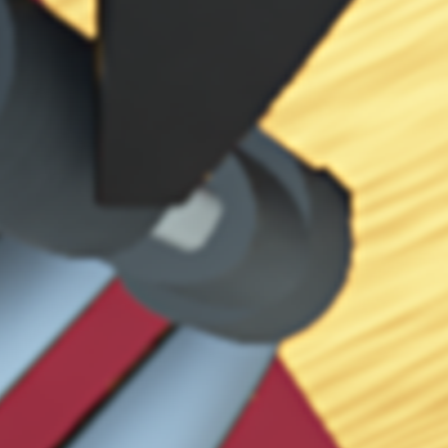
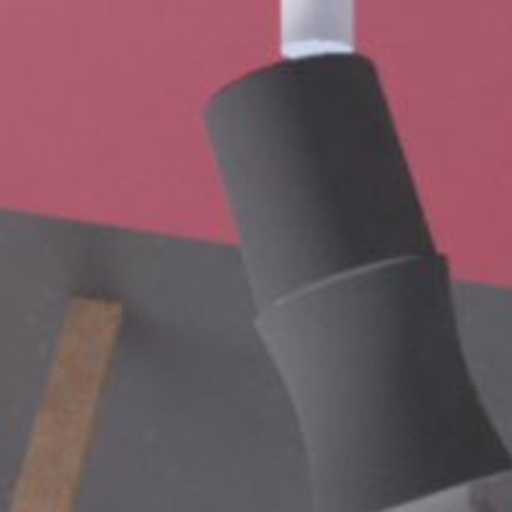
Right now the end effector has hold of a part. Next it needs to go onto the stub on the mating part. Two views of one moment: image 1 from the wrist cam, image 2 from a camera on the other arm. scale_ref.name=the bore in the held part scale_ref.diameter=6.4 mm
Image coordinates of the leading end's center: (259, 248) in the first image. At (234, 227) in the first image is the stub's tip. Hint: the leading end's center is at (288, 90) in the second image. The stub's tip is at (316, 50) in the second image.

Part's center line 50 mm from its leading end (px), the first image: (79, 153)
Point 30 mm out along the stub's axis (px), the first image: (248, 246)
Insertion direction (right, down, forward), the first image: [0.02, -0.23, 0.97]
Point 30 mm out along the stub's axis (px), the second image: (312, 407)
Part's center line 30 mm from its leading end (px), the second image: (395, 430)
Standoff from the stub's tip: 3.4 mm
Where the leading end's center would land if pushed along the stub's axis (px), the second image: (288, 51)
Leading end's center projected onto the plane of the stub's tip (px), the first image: (258, 245)

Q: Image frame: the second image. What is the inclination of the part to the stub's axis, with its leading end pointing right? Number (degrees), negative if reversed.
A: -17

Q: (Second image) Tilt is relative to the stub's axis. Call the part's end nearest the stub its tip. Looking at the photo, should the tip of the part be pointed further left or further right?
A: It should be pointed further right.

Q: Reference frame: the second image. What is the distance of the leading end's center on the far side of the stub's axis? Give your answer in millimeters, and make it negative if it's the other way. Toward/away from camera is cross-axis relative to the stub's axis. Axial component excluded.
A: 0.4

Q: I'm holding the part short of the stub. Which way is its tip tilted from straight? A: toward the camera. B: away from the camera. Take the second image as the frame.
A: B

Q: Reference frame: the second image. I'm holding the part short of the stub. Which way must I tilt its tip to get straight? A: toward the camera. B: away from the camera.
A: A

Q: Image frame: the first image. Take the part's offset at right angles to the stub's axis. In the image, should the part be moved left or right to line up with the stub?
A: Left

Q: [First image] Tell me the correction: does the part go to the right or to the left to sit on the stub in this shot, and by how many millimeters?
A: To the left, 1.9 millimeters
